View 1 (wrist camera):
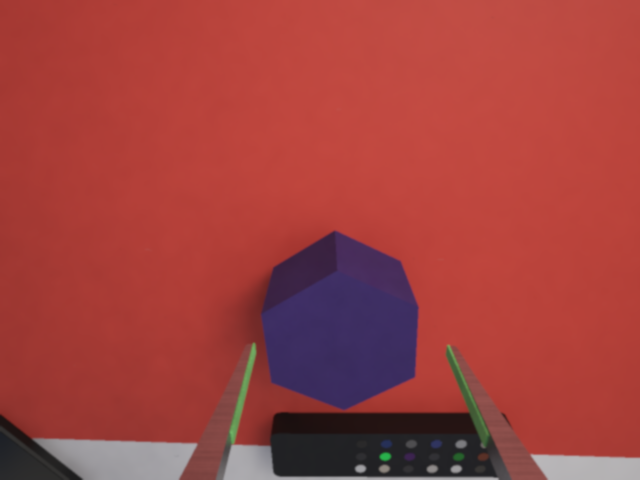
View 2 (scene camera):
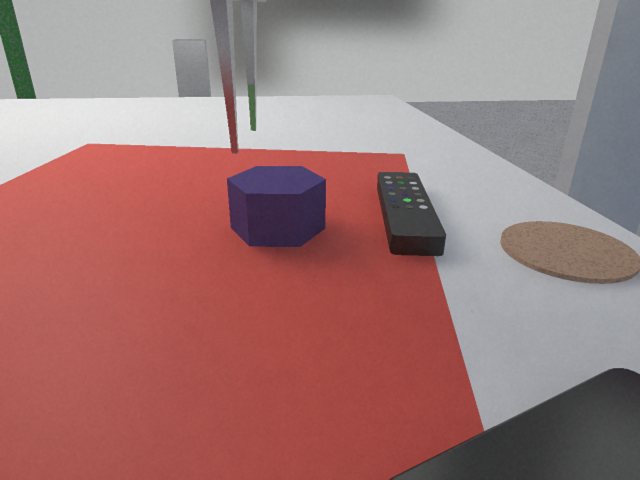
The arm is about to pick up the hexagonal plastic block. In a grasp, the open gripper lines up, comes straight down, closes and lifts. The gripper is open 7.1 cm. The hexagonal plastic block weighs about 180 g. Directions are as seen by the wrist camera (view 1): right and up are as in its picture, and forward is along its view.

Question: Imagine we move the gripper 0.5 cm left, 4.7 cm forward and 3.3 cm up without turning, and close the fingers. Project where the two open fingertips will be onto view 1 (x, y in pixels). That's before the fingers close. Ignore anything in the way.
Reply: [262, 254] and [405, 255]

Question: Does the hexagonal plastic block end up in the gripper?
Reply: No
